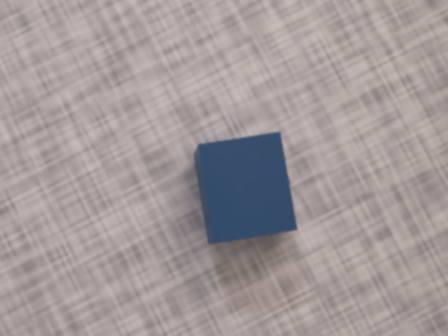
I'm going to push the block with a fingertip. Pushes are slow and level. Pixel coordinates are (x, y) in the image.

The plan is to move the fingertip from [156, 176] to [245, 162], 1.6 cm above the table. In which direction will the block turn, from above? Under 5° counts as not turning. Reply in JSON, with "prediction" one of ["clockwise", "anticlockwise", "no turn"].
{"prediction": "clockwise"}
